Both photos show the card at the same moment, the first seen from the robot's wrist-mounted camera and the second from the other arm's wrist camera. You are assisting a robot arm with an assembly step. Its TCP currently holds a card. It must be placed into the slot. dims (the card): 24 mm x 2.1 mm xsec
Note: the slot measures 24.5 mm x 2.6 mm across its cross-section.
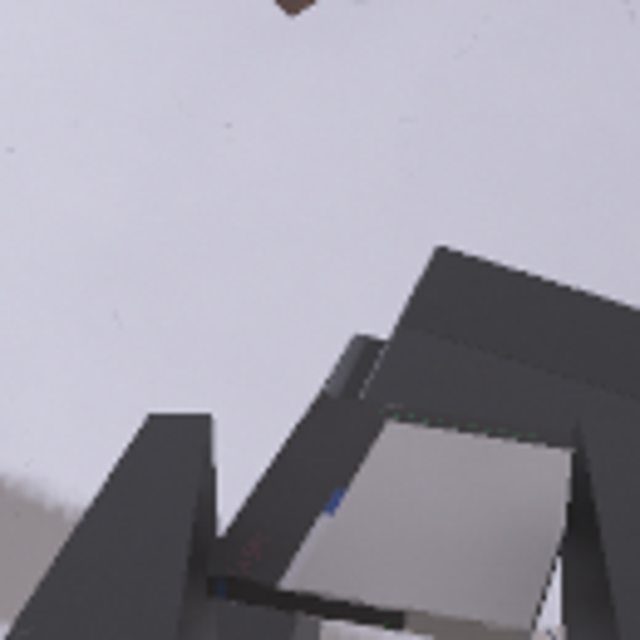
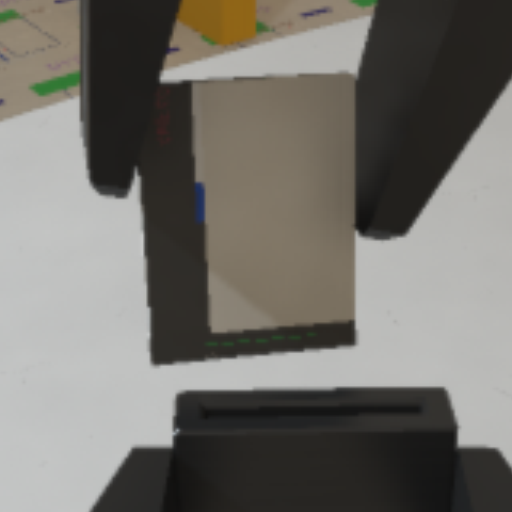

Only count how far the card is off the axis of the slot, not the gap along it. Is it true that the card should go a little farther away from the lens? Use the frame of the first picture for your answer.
Yes
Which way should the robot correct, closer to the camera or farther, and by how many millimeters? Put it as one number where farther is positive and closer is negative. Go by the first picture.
+7 mm
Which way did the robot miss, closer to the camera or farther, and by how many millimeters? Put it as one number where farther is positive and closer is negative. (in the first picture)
-7 mm
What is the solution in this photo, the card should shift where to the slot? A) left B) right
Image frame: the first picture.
B
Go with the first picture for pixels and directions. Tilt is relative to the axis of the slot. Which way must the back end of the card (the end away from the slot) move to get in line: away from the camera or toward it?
Away from the camera
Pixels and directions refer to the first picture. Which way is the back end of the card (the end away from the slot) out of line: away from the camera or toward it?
Toward it
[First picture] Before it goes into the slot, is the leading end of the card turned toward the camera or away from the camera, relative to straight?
away
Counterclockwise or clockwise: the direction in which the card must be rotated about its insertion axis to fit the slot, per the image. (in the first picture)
clockwise
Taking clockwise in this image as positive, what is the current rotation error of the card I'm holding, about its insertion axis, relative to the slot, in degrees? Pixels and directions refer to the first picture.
-10°
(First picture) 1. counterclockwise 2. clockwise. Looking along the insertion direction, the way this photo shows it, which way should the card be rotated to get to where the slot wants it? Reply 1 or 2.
2
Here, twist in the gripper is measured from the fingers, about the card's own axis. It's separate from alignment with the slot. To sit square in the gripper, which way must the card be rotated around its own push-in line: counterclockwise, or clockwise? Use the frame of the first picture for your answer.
It must be rotated counterclockwise, by 3 degrees.
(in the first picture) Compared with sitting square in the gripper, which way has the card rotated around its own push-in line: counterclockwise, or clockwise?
It has rotated clockwise, by 3 degrees.
